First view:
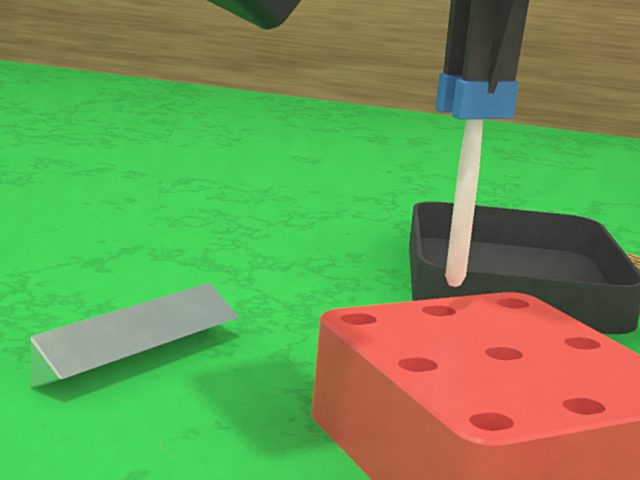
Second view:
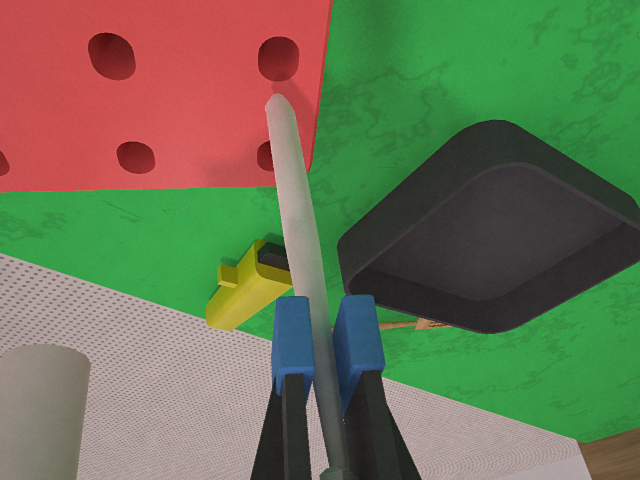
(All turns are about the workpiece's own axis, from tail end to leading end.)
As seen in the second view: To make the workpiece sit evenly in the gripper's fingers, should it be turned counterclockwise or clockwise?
Clockwise
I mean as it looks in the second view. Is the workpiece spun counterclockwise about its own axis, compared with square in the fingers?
Yes
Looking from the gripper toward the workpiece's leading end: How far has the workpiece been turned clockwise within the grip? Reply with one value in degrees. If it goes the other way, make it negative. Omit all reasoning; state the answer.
-29
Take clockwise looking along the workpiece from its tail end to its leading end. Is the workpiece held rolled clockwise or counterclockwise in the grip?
Counterclockwise
